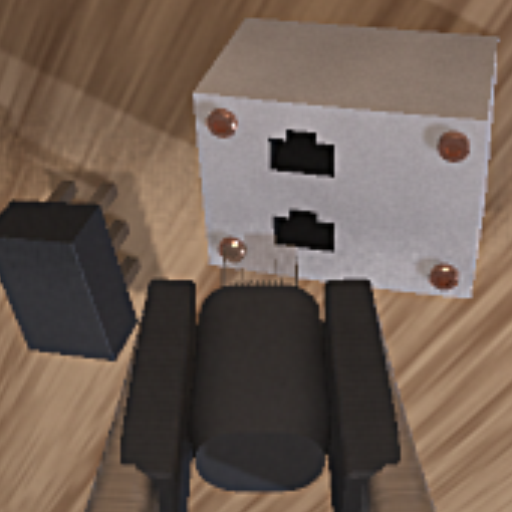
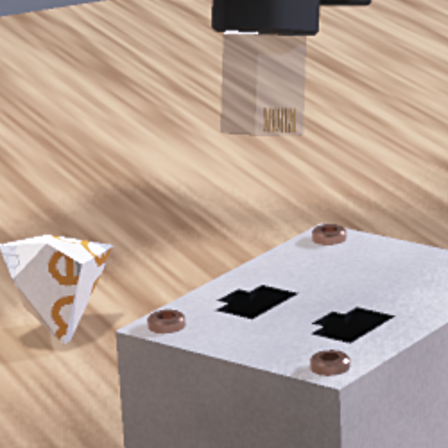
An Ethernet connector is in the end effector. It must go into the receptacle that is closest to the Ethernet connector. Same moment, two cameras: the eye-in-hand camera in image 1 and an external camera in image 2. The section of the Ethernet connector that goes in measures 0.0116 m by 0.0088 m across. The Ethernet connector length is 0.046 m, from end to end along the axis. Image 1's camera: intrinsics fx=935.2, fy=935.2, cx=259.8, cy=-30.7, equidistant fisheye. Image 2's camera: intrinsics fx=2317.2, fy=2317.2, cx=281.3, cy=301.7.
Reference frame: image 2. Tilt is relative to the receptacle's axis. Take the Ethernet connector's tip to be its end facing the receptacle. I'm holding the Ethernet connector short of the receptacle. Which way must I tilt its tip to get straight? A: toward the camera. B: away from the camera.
B
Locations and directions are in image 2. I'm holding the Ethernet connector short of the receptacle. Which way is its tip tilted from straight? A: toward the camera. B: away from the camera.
A
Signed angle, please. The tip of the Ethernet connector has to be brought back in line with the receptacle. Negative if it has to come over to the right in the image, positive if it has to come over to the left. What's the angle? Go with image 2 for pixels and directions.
-5°
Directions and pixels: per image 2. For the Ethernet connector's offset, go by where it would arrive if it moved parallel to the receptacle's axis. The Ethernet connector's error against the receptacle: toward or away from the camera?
Toward
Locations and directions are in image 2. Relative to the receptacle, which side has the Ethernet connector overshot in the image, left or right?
Right
